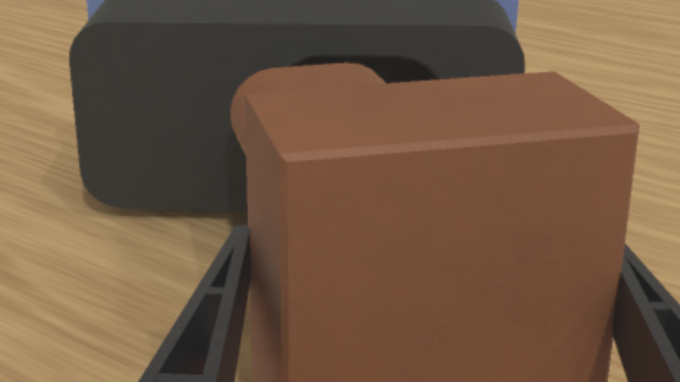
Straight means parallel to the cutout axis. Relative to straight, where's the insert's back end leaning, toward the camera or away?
It's leaning toward the camera.

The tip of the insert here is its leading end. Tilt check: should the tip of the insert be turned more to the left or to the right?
right

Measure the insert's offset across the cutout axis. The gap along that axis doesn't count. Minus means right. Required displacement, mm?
-12.2 mm

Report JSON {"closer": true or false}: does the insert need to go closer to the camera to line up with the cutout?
{"closer": false}

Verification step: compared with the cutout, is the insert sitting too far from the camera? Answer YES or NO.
NO

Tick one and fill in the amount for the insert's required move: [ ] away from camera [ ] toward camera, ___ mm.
Away from camera, 3.3 mm
